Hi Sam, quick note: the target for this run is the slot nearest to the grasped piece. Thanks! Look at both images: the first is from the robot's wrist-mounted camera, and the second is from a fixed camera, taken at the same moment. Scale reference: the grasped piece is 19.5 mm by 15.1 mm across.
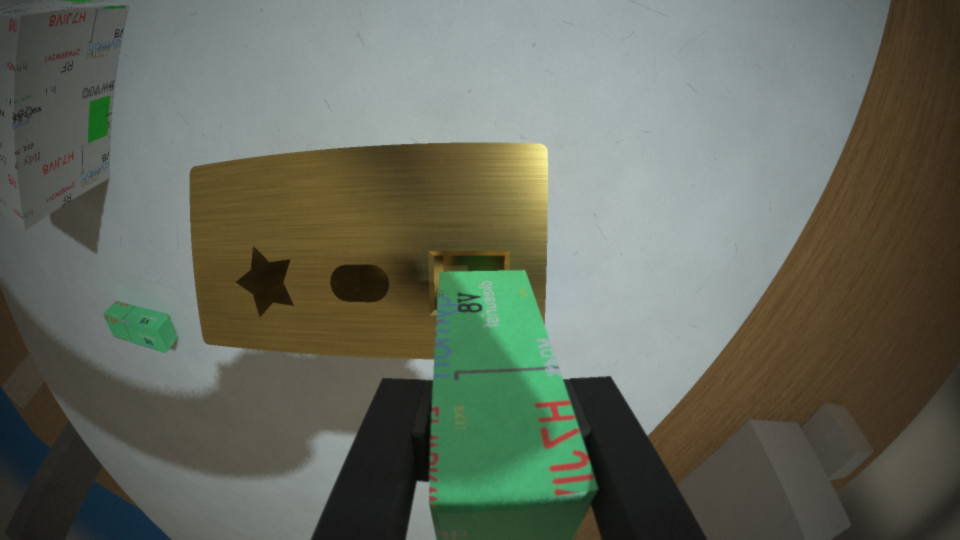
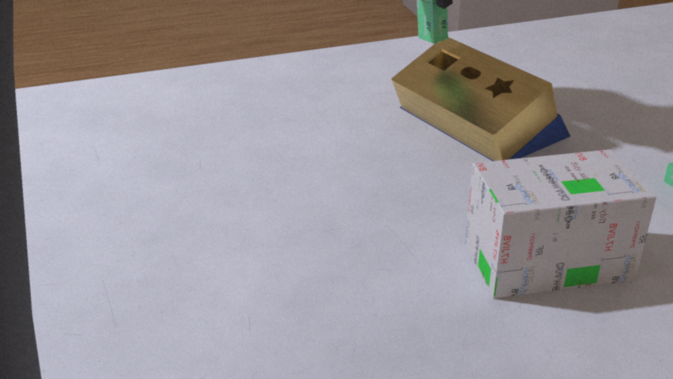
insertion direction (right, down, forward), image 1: [0.00, -0.15, 0.99]
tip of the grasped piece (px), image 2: (433, 39)

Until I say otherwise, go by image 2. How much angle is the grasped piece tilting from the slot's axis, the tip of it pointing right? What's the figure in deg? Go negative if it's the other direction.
-14
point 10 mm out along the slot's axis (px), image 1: (468, 290)
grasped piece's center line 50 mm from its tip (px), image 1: (506, 486)
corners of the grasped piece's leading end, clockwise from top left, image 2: (420, 38), (432, 34), (446, 39), (434, 44)
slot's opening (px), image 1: (469, 283)

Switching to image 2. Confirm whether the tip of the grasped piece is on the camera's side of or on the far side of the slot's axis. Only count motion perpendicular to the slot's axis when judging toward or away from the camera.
far side

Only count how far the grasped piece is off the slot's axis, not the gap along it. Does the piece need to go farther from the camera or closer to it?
Closer to the camera, by 2.6 mm.
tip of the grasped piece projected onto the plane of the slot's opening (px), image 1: (481, 281)
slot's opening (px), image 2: (442, 59)
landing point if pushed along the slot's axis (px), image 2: (439, 58)

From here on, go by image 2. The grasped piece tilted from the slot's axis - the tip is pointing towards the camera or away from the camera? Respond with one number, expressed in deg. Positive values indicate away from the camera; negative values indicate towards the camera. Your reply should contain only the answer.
-14

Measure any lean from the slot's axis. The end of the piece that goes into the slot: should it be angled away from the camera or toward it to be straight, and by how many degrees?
Away from the camera, 14°
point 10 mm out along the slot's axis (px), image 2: (440, 50)
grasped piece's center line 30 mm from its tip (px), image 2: (432, 3)

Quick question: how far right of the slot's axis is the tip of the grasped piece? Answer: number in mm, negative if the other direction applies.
-2.6

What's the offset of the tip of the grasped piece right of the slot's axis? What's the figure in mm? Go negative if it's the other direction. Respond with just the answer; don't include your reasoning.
-2.6
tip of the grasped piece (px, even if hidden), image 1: (481, 297)

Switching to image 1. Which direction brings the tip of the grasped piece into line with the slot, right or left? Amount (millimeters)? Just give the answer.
left, 3.6 mm

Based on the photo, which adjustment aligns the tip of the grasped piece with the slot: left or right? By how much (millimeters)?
left, 3.6 mm
